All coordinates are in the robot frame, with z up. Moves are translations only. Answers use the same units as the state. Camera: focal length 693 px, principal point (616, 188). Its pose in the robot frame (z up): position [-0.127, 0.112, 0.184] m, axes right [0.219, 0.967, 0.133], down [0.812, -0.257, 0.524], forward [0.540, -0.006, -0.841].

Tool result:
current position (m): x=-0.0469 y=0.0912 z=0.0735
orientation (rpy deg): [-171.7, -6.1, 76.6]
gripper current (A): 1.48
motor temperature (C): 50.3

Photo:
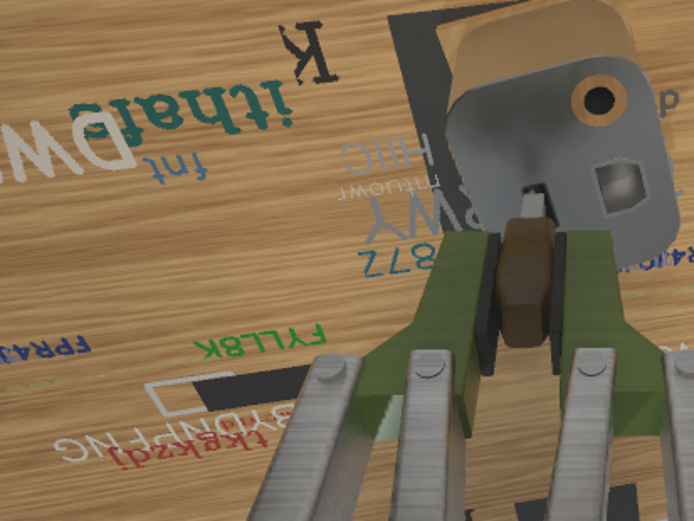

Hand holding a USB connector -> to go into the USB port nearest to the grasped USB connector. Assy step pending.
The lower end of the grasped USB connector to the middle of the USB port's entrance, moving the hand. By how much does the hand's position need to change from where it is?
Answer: x=0.0056 y=0.0001 z=-0.0119
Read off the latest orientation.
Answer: [-171.7, -6.1, 76.6]
